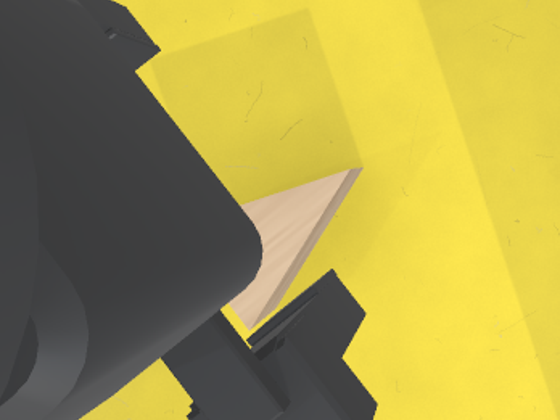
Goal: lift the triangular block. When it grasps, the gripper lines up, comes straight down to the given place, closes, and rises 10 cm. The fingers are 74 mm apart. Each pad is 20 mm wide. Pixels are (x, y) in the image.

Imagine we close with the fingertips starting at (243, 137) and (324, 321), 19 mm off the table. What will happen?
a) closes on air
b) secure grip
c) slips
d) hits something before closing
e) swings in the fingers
b
